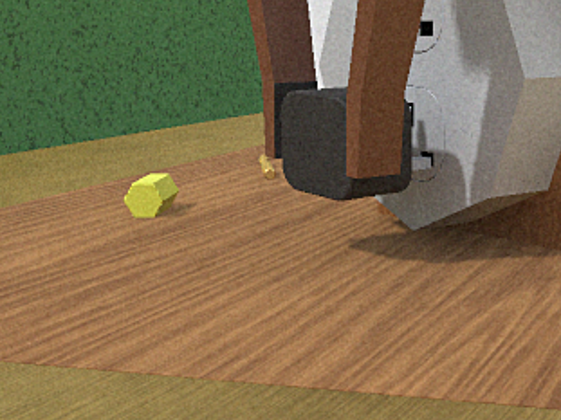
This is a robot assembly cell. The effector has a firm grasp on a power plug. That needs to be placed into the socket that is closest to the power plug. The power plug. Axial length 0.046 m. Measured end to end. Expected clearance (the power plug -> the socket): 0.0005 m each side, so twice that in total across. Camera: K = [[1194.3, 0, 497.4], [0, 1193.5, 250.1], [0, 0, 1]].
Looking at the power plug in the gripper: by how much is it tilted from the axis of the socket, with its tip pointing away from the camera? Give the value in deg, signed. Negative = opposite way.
1

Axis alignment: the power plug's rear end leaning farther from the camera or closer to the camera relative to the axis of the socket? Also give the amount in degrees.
1° closer

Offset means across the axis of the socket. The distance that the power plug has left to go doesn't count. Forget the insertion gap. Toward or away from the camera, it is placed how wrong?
Too much toward the camera

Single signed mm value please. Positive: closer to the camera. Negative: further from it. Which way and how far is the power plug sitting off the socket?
6

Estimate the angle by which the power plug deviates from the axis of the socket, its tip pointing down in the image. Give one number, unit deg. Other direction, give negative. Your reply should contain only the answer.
-1

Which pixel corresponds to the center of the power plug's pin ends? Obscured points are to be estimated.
(409, 134)

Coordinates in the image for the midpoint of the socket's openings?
(409, 133)

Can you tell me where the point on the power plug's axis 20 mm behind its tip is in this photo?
(369, 139)

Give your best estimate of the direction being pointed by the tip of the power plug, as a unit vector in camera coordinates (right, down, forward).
[0.72, -0.15, 0.67]

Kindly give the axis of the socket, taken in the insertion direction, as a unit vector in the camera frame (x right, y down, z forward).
[0.73, -0.13, 0.67]

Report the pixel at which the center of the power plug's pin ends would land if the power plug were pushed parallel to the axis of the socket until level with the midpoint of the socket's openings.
(418, 134)

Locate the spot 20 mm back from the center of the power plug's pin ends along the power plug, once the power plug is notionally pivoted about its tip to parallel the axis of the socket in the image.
(368, 138)
